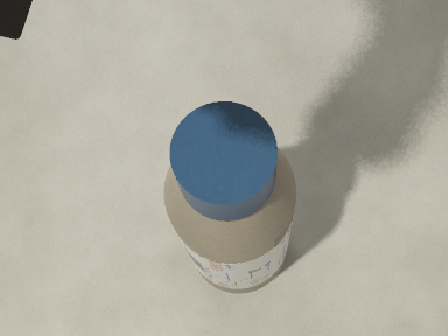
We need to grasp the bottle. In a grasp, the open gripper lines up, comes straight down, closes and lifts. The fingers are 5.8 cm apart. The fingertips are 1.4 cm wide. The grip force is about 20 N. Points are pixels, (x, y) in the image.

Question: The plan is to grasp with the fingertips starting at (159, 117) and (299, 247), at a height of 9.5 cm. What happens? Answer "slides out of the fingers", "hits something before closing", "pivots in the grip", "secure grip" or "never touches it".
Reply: secure grip
